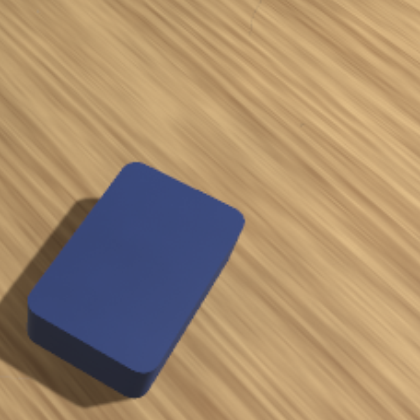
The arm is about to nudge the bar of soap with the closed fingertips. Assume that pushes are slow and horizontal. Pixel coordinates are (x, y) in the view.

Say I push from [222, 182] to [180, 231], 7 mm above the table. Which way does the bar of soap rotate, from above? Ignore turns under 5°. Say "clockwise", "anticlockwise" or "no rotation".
no rotation
